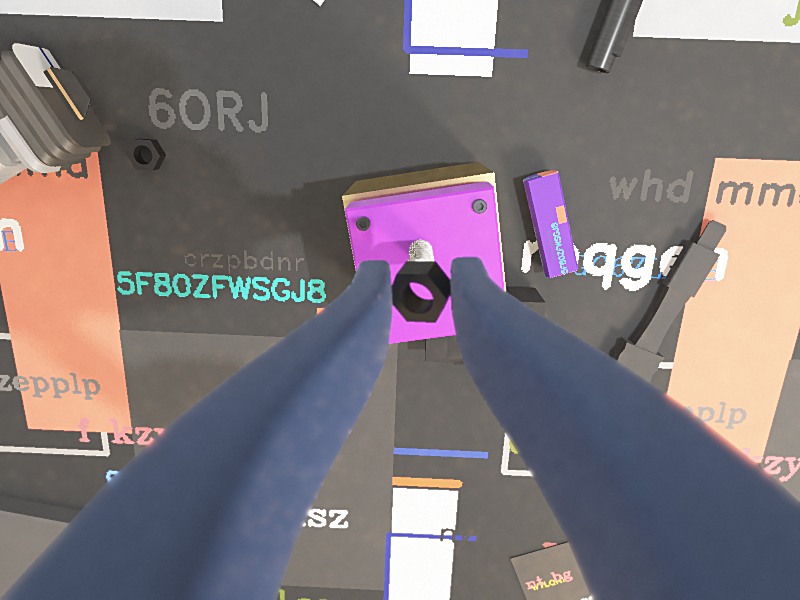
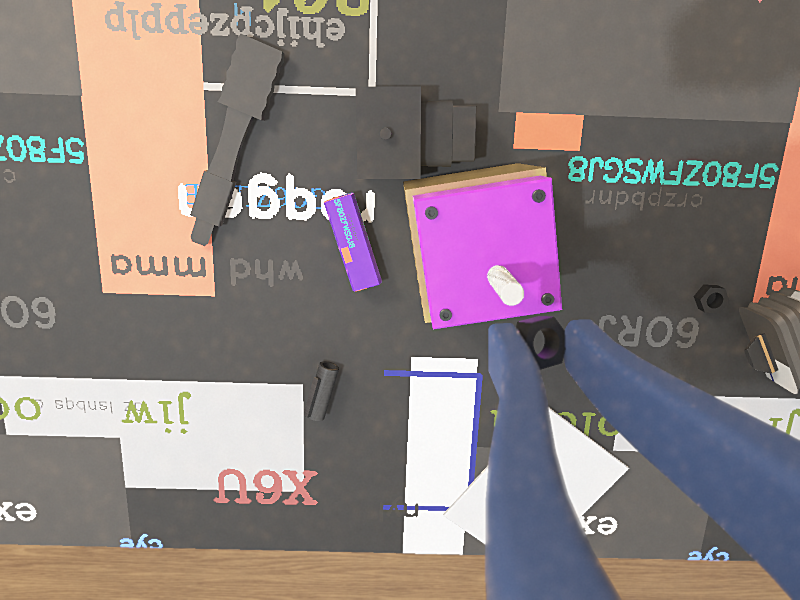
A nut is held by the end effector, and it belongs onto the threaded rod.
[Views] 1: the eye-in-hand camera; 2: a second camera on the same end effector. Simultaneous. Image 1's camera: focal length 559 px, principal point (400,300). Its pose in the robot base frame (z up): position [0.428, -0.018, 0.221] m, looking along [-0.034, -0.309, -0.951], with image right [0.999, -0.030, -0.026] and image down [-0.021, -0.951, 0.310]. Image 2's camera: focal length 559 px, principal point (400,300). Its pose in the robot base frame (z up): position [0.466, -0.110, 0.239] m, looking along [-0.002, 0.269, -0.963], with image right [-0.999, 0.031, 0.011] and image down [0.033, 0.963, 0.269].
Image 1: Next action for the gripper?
Tilt the nut's tail end 20 degrees right and 14 degrees toward the top of the picture, pivoting on its leading end. Shift the nut 1 mm left and 5 mm toward the bottom of the picture. Then slide it straight on.
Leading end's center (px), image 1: (425,284)
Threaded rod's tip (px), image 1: (421,271)
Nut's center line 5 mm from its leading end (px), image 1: (418,294)
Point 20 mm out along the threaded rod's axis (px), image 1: (422,292)
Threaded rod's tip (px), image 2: (512,294)
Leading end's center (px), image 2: (532,341)
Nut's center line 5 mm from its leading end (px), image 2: (542,342)
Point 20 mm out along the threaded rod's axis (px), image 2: (526,312)
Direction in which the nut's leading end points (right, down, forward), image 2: [-0.35, -0.01, 0.94]
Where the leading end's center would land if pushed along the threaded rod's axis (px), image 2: (509,309)
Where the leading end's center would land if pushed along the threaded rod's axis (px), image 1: (424,254)
